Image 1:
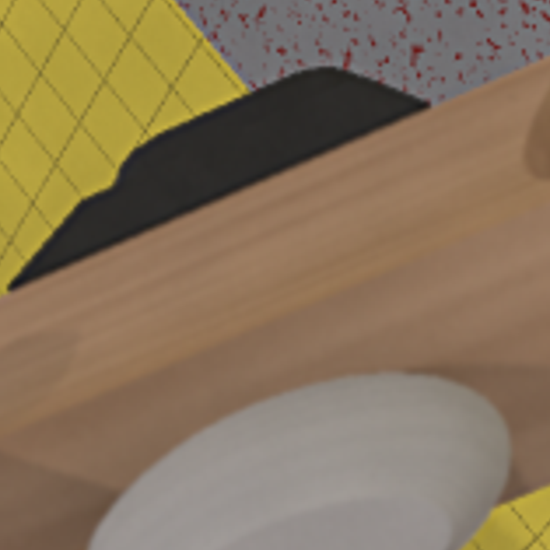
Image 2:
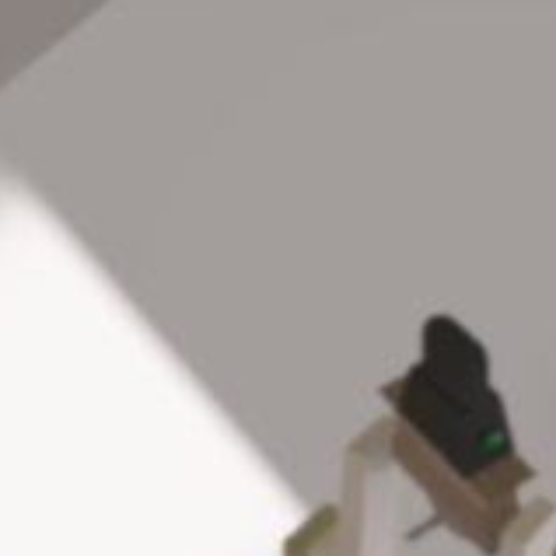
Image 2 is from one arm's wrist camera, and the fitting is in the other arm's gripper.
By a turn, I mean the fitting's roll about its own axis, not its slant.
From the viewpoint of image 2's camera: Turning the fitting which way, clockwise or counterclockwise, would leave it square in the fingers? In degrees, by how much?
Counterclockwise, 18 degrees
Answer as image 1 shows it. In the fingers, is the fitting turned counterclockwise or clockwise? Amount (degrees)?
Counterclockwise, 18 degrees
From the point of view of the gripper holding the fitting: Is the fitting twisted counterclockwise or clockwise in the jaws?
Counterclockwise
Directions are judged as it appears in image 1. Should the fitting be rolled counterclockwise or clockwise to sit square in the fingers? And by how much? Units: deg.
Clockwise, 18 degrees
